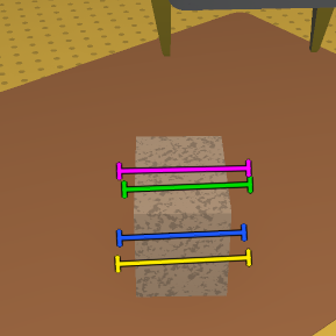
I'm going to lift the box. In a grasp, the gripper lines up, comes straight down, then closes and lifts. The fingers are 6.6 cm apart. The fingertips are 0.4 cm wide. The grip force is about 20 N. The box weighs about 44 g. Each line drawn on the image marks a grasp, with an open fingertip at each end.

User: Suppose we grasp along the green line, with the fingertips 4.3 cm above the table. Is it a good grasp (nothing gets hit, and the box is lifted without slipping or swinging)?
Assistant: Yes
